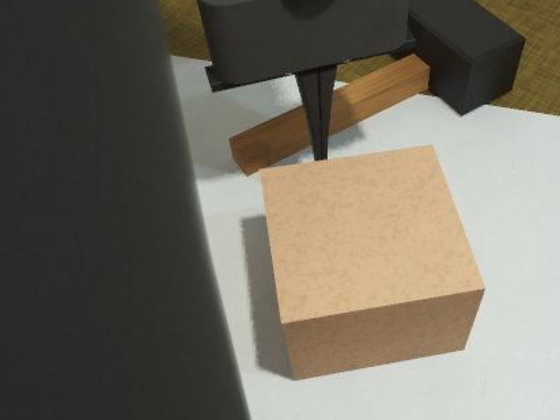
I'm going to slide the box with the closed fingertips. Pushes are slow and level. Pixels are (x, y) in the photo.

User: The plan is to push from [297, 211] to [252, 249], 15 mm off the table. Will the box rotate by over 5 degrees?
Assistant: Yes.
